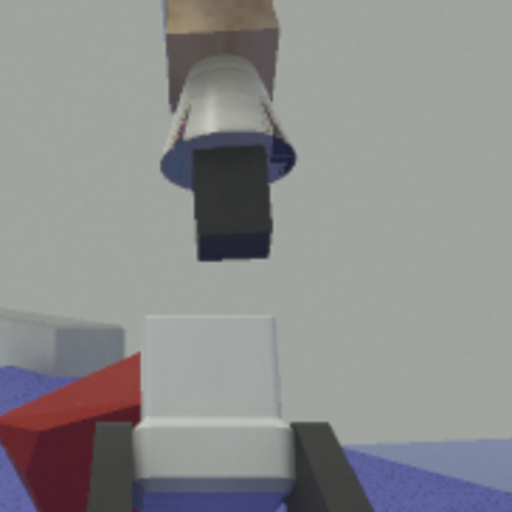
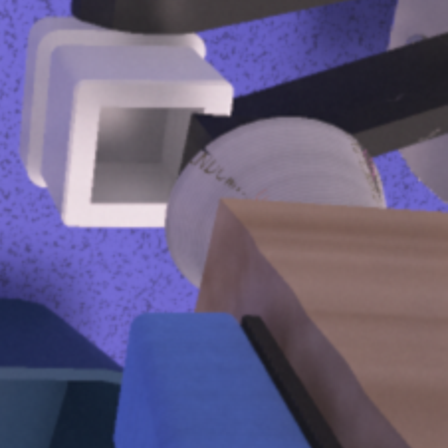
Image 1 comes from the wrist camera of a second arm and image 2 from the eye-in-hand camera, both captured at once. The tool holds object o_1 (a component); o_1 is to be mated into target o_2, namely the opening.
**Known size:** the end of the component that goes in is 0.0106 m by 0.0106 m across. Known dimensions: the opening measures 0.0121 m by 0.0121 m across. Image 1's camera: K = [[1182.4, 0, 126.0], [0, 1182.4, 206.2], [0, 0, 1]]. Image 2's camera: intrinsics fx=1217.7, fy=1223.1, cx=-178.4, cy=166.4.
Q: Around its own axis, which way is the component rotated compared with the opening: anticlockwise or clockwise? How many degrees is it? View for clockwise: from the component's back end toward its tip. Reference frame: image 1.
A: 3° clockwise
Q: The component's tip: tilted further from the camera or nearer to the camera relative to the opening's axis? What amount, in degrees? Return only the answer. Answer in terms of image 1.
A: 0°
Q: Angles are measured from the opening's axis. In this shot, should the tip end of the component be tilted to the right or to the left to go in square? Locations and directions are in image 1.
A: It should be tilted to the left.
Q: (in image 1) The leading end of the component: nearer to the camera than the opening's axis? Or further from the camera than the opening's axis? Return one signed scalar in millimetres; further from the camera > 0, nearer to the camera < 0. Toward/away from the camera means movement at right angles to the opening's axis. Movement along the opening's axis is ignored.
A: -5.1
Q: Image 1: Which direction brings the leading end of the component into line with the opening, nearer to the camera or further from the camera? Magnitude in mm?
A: 5.1 mm further
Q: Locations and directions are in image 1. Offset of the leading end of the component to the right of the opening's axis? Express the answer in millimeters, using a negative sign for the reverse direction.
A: 4.5
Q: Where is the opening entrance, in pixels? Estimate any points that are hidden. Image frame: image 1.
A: (205, 335)
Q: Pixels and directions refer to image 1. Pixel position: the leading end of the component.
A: (234, 247)
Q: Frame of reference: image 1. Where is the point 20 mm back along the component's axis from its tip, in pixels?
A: (225, 123)
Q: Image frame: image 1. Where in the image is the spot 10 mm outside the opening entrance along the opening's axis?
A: (203, 269)
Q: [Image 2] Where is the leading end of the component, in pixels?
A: (229, 160)
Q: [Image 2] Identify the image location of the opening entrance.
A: (146, 156)
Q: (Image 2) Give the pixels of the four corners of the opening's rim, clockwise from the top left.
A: (100, 106), (204, 107), (191, 204), (89, 203)
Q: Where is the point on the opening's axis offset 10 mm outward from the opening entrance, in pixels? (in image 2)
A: (170, 190)
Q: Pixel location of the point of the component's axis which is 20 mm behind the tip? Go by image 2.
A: (299, 246)
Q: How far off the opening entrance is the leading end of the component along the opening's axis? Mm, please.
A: 11.3 mm
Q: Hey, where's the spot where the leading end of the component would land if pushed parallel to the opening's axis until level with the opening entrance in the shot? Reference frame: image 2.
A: (197, 124)
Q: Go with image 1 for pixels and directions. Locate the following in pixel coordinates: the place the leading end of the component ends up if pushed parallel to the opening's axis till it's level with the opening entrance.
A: (237, 322)
